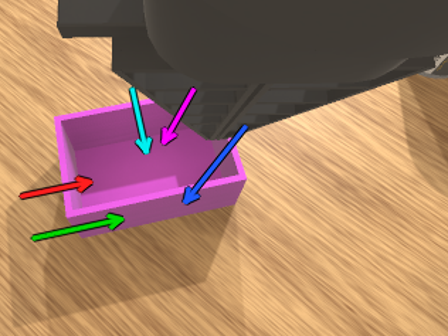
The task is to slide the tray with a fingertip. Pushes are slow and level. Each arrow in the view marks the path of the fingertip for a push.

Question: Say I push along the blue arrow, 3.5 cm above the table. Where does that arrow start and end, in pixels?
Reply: From (245, 127) to (186, 201)

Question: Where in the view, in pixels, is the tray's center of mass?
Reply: (149, 165)

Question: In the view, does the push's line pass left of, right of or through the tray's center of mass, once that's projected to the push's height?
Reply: Right of it

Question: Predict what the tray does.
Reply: It slides, and turns clockwise by about 35° (seen from above).
